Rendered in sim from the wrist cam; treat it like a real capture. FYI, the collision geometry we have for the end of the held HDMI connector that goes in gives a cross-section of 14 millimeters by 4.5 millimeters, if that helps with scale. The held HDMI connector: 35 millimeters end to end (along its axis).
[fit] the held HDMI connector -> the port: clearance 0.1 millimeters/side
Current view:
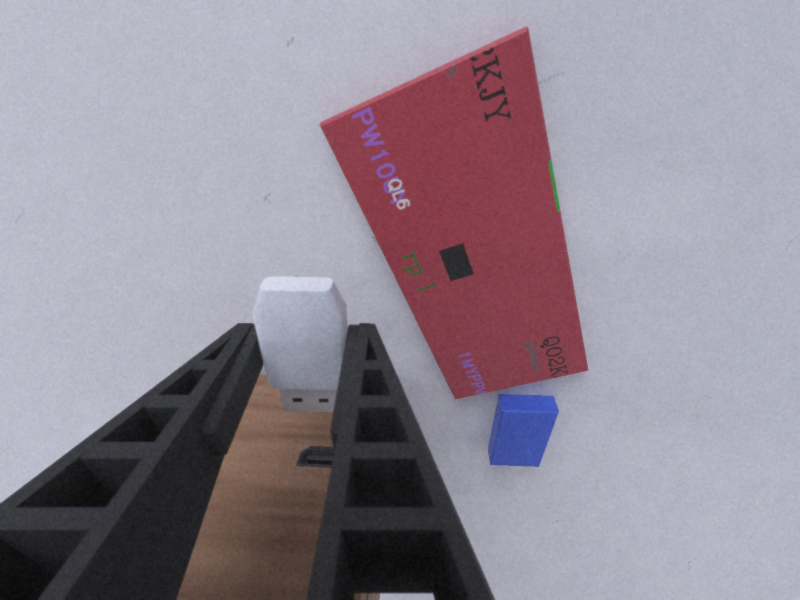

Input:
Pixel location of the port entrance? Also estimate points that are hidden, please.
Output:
[326, 456]
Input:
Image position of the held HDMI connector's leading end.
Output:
[314, 405]
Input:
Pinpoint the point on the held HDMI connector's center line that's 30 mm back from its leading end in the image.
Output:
[299, 304]
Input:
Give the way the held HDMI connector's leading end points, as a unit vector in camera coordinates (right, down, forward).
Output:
[-0.03, 0.85, 0.53]
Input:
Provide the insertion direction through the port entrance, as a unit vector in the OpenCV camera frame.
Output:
[0.00, 0.81, 0.59]
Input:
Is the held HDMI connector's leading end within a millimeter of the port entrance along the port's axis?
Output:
No
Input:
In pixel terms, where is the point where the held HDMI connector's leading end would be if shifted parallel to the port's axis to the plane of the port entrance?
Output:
[325, 459]
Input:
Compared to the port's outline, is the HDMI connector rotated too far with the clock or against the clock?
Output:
against
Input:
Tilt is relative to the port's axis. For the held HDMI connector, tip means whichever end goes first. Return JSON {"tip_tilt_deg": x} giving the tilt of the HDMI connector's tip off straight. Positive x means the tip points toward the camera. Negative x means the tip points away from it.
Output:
{"tip_tilt_deg": 3}
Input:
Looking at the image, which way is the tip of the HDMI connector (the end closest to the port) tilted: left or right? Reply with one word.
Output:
left
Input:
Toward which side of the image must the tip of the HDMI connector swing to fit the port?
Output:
Right
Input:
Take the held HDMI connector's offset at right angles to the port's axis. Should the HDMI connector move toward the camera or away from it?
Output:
away
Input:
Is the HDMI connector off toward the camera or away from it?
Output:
toward
